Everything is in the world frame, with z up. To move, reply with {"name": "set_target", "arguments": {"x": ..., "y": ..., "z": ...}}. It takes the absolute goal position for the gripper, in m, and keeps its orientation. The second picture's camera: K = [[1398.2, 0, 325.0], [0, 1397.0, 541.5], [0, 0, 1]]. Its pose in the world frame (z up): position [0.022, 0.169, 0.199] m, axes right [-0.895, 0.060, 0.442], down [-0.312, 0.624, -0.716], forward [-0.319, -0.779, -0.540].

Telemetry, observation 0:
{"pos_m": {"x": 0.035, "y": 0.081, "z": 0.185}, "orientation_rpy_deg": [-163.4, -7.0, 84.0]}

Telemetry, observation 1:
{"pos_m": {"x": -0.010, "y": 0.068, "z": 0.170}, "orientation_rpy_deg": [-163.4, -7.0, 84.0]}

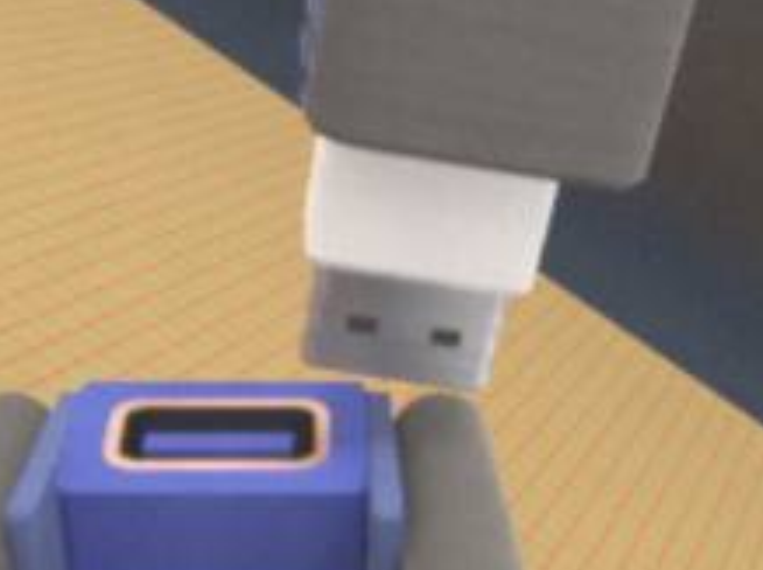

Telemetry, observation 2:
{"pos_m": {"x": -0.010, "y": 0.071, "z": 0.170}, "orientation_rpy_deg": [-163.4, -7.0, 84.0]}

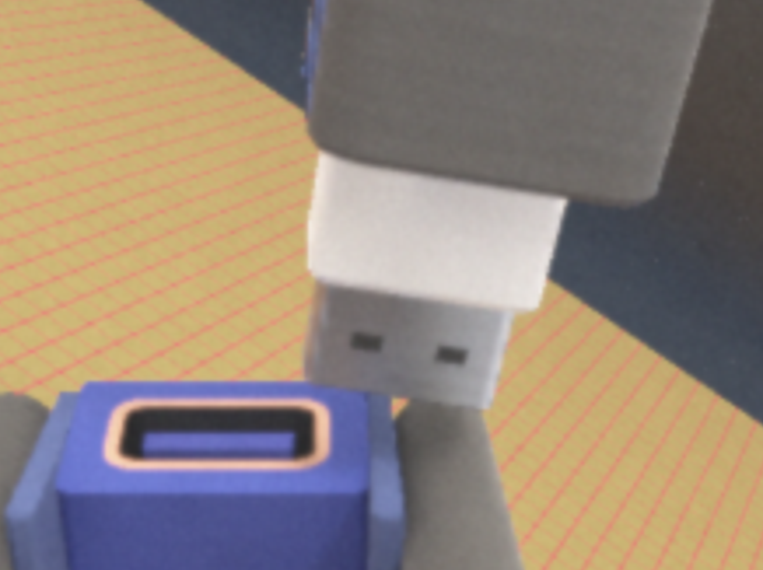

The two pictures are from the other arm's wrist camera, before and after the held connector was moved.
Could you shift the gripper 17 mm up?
{"name": "set_target", "arguments": {"x": -0.010, "y": 0.071, "z": 0.187}}

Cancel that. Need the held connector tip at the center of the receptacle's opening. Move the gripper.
{"name": "set_target", "arguments": {"x": 0.001, "y": 0.071, "z": 0.160}}

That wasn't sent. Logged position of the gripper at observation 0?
{"x": 0.035, "y": 0.081, "z": 0.185}
